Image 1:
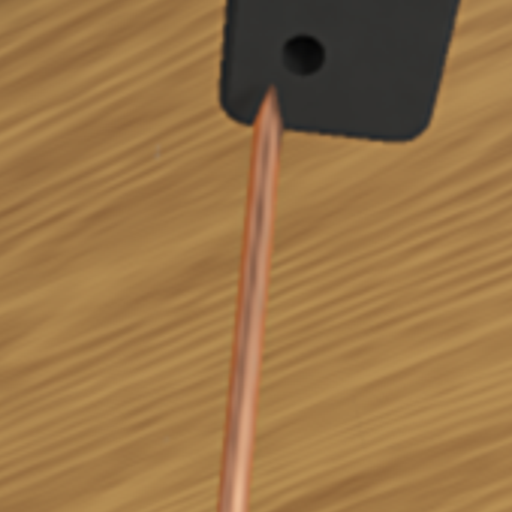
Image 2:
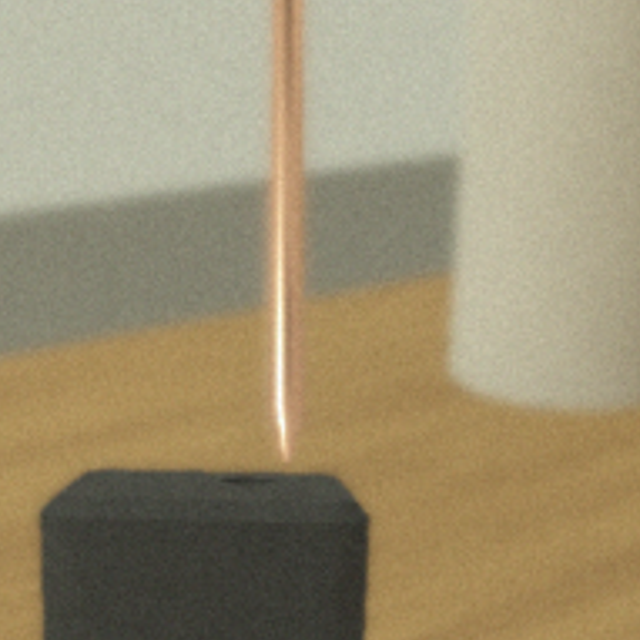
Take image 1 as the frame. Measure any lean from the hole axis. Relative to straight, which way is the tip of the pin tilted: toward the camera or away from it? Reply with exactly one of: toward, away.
toward
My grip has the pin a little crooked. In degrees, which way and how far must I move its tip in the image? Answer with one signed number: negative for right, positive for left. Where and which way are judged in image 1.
3°
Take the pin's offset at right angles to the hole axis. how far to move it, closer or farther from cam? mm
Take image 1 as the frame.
closer, 2 mm
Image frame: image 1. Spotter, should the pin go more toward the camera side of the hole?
Yes
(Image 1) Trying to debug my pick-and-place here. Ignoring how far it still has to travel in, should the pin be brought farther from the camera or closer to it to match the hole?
Closer
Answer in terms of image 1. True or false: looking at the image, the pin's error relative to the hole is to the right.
False
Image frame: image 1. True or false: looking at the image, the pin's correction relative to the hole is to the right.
True
